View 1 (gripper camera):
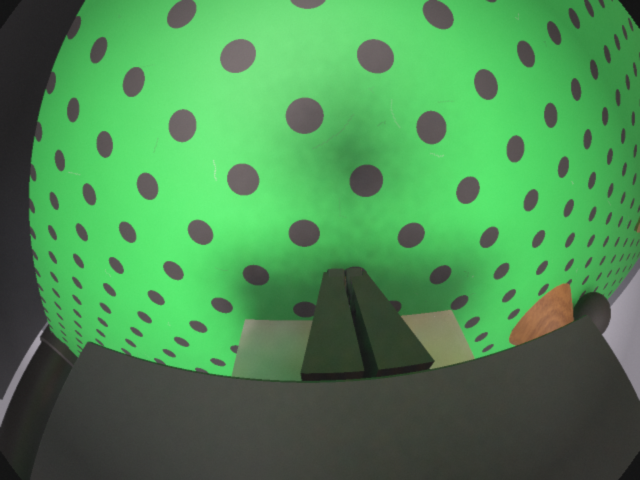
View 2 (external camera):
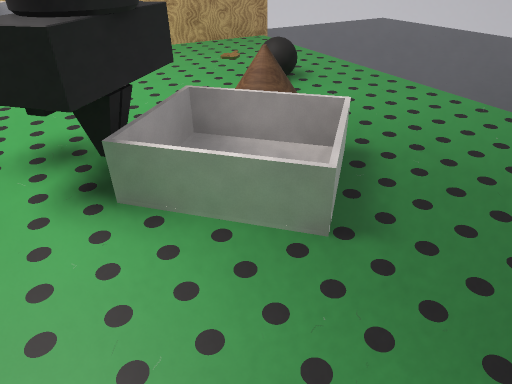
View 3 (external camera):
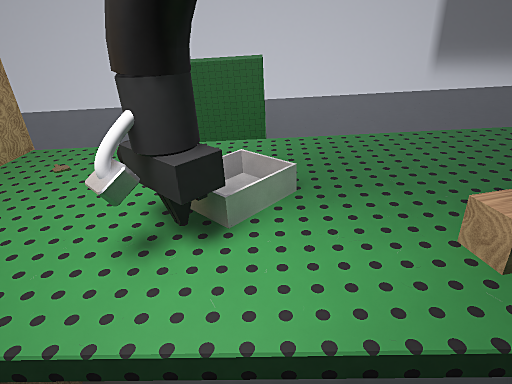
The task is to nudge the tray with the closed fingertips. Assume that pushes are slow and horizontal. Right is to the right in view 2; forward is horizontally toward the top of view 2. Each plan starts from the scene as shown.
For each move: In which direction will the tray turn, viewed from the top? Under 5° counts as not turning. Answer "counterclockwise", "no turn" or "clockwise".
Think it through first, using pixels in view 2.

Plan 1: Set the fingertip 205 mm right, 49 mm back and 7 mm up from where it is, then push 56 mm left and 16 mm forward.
Center of mass: [243, 154]
Path: [409, 173] to [317, 163]
The line of the push goes through the center of mass.
That leaves almost no lever to turn it.
Answer: no turn

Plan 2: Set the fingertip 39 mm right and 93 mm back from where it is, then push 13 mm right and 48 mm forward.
Center of mass: [243, 154]
Path: [127, 226] to [169, 182]
Looking along the push, its line passes 39 mm left of the center of mass.
Pushing on the left turns it clockwise.
Answer: clockwise
